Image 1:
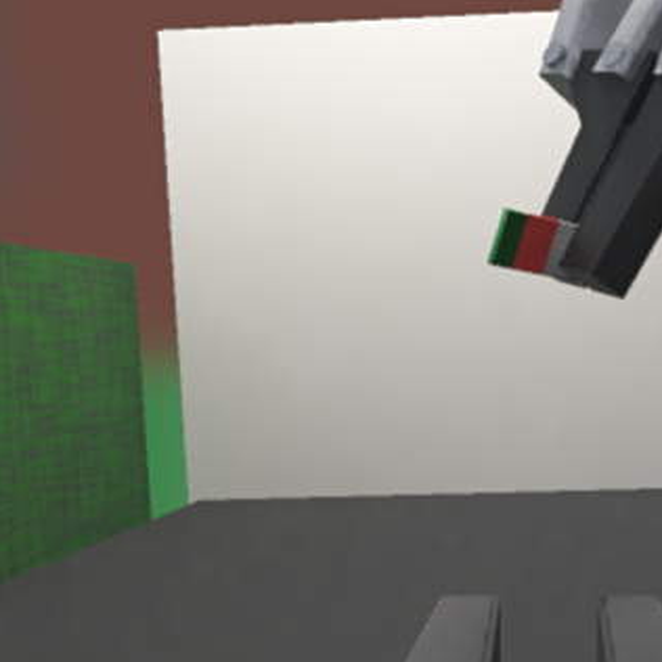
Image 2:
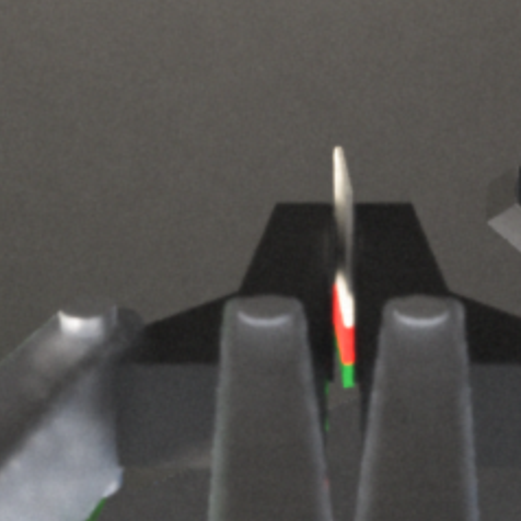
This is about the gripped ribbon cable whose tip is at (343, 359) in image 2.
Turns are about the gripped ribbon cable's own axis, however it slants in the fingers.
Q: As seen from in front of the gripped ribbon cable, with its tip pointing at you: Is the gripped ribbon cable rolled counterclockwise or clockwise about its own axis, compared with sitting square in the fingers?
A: clockwise

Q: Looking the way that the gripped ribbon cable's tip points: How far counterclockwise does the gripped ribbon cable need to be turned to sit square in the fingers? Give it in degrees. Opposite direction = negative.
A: -8
